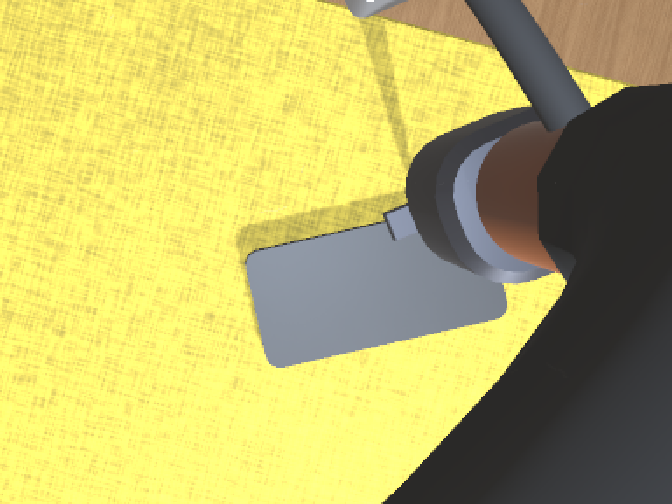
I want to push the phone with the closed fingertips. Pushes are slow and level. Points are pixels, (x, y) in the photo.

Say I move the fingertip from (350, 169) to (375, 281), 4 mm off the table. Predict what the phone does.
It slides along with almost no turn.
